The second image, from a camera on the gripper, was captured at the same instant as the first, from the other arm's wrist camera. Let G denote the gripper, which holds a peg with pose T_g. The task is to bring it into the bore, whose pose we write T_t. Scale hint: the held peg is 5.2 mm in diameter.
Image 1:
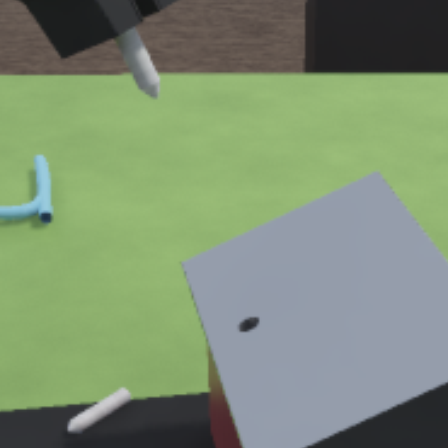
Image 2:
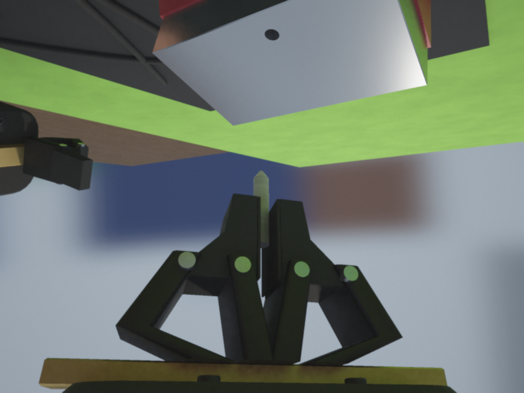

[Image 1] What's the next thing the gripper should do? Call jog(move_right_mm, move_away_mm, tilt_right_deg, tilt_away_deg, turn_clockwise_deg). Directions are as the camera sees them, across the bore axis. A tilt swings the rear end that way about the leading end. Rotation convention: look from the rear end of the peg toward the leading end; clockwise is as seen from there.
jog(-3.6, -3.4, 1, -11, 0)
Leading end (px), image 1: (156, 98)
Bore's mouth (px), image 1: (248, 324)
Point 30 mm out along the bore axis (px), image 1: (201, 226)
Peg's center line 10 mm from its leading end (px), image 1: (134, 54)
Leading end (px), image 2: (261, 171)
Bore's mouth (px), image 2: (272, 34)
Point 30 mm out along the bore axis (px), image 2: (260, 95)
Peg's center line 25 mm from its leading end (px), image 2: (261, 237)
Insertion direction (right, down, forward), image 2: [0.15, -0.92, 0.37]
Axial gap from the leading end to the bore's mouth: 60.7 mm
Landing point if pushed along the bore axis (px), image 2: (283, 38)
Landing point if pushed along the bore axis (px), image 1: (258, 312)

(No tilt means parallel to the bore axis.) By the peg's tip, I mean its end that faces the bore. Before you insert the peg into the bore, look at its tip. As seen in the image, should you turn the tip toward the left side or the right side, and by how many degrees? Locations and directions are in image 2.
The right side, 7.9 degrees

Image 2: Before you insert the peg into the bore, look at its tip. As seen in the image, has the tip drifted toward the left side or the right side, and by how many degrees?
The left side, 7.9 degrees
